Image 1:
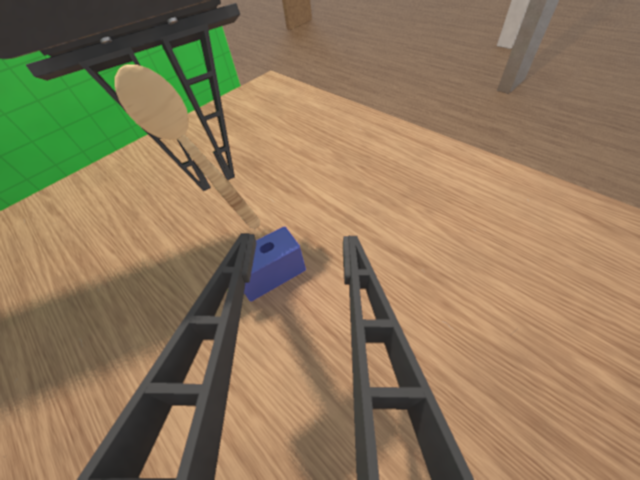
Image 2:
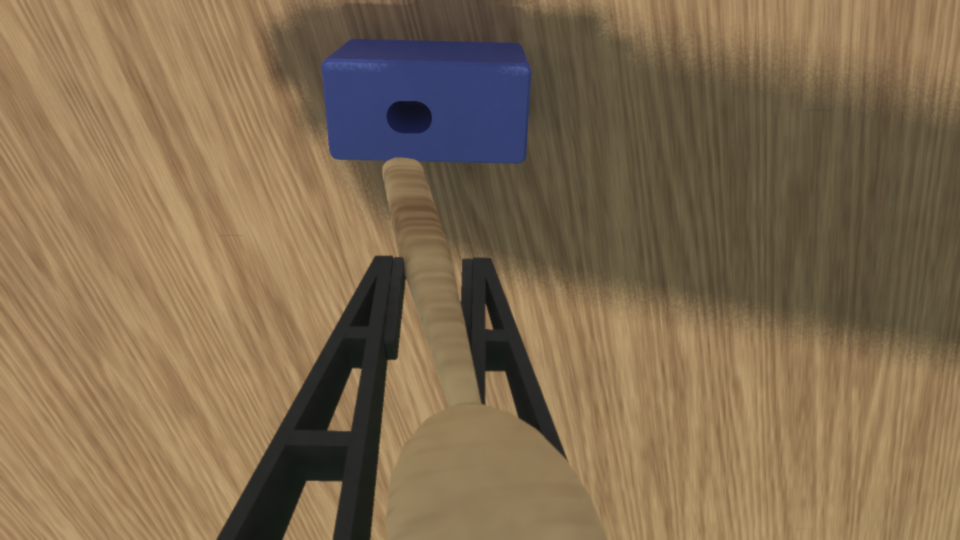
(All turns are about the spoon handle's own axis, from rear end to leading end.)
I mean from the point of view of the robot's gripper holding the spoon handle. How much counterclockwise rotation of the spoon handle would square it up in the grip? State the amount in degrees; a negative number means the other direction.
5.9
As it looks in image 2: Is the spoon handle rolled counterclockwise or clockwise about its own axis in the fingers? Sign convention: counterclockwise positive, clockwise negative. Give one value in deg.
-5.9
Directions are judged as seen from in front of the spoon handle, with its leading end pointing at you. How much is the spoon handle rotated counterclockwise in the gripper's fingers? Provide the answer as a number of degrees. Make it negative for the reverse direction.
5.9
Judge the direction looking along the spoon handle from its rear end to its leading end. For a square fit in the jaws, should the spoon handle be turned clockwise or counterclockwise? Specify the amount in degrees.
Counterclockwise, 5.9°
